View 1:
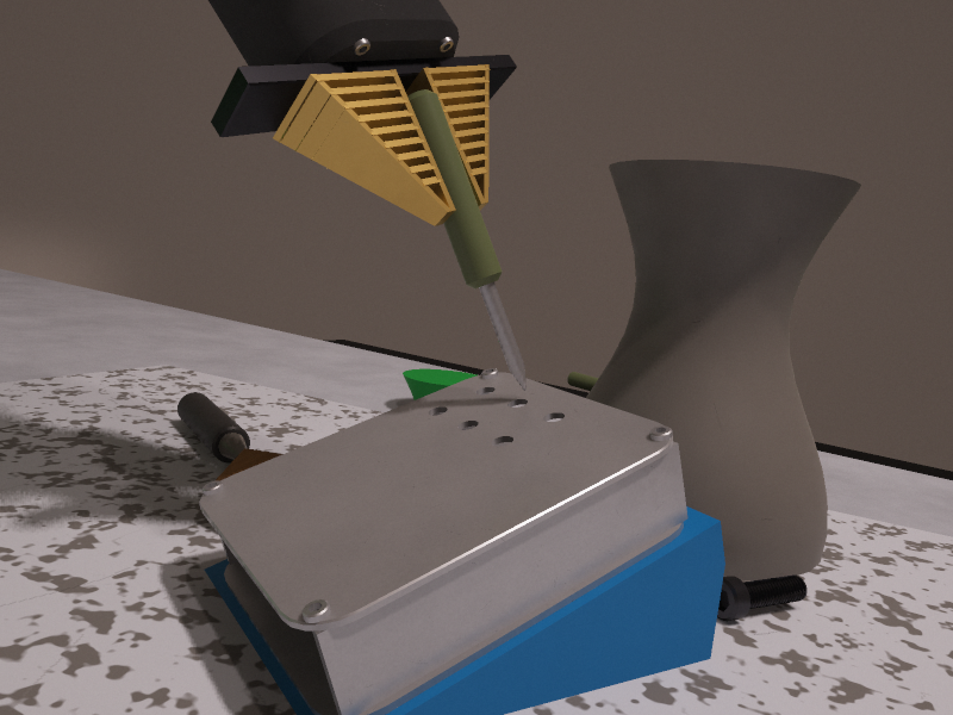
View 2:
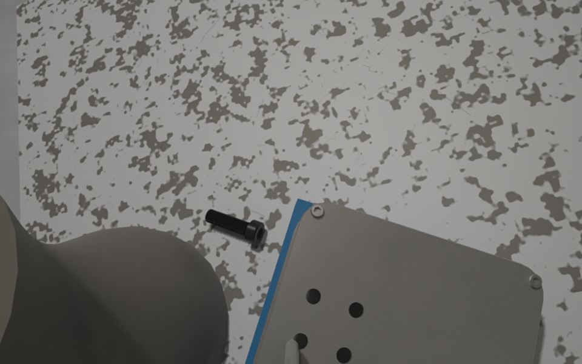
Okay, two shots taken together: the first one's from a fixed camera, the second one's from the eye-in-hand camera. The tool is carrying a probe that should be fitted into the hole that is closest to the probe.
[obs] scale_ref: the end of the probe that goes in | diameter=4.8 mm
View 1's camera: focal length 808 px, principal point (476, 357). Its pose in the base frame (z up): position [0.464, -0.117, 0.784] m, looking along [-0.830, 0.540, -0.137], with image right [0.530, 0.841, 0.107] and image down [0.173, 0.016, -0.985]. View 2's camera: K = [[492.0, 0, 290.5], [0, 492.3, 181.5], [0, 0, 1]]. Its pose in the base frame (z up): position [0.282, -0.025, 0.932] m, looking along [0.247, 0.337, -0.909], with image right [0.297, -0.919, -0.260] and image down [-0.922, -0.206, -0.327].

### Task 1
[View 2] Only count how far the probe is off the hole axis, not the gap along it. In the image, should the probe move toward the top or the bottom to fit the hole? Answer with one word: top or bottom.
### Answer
bottom
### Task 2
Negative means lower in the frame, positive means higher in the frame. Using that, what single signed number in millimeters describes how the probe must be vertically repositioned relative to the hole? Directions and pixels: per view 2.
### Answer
-1.0 mm
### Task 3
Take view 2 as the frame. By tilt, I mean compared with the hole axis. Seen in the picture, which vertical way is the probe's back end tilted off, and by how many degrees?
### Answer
Down, 16°
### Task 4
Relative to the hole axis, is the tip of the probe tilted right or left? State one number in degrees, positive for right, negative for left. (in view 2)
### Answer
5
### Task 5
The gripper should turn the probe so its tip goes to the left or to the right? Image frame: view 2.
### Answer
So the tip goes to the left.
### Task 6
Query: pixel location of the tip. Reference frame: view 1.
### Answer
(525, 390)
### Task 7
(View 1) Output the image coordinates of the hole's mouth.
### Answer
(517, 403)
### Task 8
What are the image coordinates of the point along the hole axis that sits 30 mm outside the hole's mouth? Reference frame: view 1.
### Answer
(498, 307)
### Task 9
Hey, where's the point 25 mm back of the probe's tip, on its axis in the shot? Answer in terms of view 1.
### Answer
(496, 311)
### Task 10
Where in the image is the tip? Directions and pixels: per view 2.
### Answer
(292, 339)
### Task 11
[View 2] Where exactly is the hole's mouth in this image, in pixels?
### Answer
(300, 341)
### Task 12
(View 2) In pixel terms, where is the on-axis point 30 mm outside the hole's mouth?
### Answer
(309, 348)
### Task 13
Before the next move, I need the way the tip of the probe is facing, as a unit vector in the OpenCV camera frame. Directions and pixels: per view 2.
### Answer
[0.01, -0.05, 1.00]
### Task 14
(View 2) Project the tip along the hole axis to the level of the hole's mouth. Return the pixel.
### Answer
(291, 338)
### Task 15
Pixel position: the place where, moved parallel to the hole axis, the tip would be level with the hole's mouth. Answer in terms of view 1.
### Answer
(527, 399)
